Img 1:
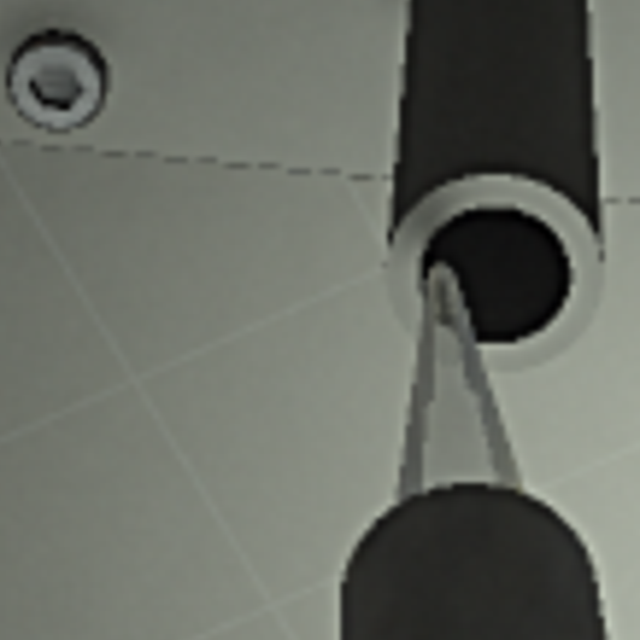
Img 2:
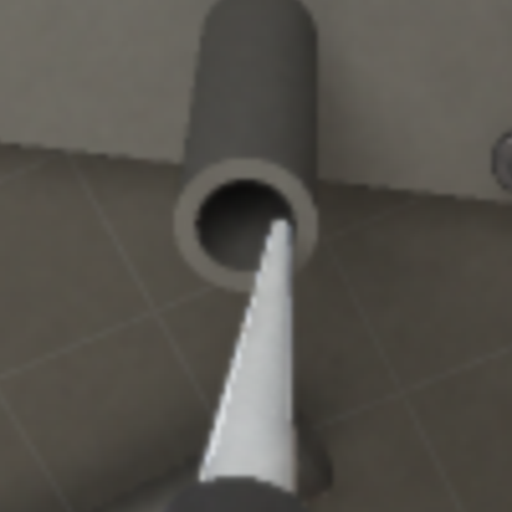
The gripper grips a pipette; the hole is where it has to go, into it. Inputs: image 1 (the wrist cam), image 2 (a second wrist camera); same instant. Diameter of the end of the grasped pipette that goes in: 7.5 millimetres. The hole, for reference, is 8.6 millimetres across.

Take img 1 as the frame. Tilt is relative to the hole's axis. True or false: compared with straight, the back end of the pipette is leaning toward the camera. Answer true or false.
true

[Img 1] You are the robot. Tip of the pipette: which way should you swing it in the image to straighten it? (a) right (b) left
a

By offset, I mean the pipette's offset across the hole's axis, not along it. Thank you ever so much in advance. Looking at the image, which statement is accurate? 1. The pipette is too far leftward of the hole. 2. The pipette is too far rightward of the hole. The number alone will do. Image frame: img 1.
1

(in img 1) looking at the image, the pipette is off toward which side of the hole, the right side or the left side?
the left side

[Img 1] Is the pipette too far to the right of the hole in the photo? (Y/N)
N
